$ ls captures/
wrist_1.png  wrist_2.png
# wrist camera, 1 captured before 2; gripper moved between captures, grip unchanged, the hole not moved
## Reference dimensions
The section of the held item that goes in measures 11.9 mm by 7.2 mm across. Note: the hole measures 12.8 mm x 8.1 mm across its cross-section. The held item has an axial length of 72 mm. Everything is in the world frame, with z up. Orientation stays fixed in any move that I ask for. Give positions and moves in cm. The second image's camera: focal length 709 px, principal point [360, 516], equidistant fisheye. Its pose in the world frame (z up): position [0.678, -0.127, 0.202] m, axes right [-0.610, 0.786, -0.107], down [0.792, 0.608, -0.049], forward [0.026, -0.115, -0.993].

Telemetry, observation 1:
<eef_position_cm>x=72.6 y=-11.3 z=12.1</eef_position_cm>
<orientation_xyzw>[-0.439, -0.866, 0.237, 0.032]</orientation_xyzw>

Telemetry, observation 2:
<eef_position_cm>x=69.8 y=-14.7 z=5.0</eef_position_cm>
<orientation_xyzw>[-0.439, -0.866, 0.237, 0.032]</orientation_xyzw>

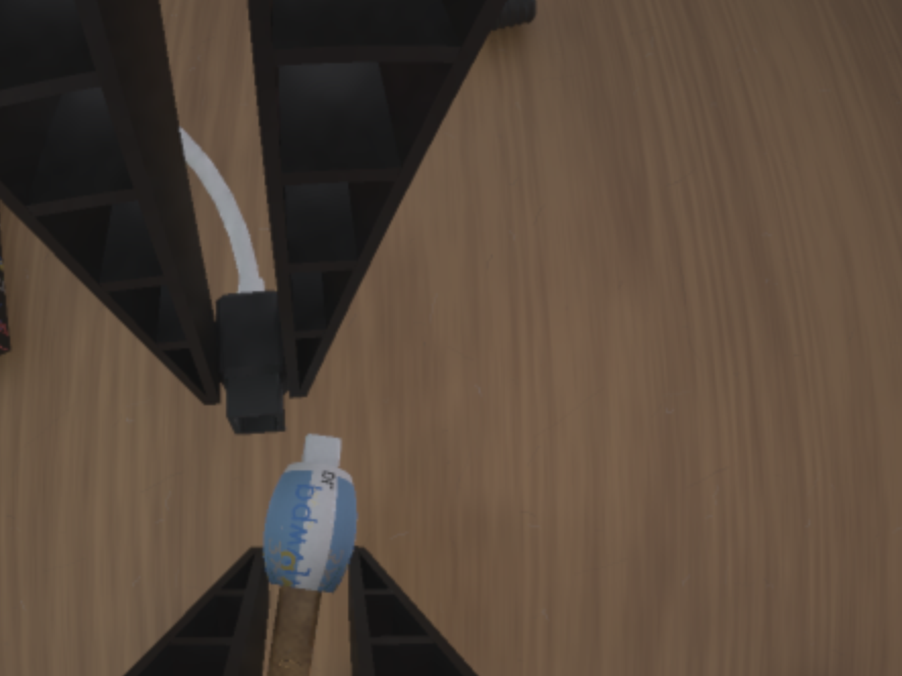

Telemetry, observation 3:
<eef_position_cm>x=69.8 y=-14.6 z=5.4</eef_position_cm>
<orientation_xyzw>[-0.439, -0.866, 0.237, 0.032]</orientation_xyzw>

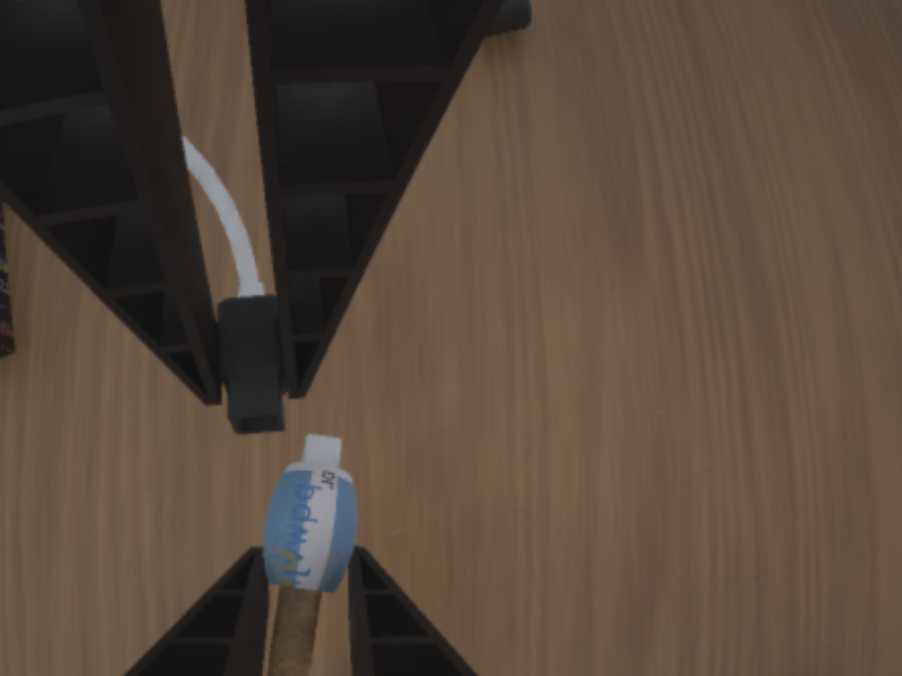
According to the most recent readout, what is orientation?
[-0.439, -0.866, 0.237, 0.032]

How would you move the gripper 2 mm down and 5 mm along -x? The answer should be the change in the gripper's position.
x=-0.5 y=0.0 z=-0.2

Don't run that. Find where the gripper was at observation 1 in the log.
x=72.6 y=-11.3 z=12.1
